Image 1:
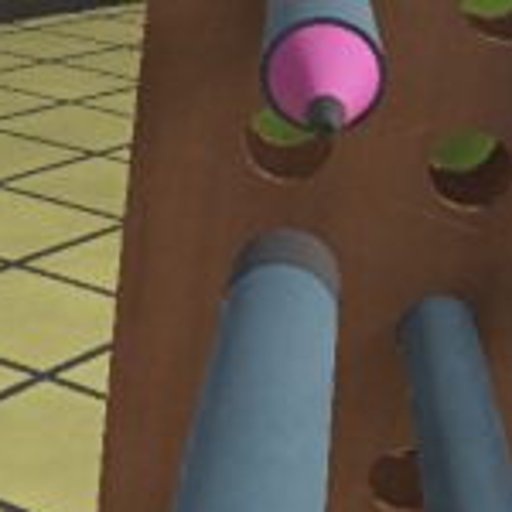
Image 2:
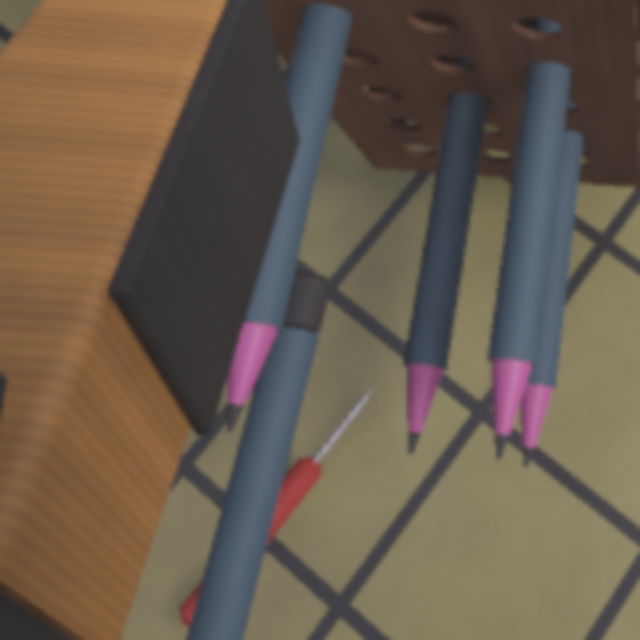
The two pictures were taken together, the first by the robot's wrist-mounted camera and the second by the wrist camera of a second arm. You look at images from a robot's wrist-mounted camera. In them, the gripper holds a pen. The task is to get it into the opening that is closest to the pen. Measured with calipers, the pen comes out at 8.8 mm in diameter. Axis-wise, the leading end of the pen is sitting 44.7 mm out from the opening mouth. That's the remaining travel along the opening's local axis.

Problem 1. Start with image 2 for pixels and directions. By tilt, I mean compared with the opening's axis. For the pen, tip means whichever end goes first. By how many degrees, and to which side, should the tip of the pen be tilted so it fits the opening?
2° to the left

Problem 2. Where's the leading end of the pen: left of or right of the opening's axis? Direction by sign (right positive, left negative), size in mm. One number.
0

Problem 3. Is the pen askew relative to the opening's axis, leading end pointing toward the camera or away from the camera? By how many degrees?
toward, 1°

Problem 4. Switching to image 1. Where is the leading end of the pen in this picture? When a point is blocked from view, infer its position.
[285, 274]

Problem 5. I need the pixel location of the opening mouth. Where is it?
[288, 143]

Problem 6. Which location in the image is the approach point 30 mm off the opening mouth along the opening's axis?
[286, 222]

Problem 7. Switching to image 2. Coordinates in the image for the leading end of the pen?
[309, 275]

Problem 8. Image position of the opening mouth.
[356, 57]

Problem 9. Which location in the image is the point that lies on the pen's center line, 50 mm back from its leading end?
[231, 574]

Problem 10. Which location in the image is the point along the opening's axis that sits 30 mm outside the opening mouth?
[325, 199]

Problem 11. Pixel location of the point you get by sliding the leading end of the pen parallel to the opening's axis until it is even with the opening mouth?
[357, 58]

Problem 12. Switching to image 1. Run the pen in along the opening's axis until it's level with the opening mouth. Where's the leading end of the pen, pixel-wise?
[289, 143]
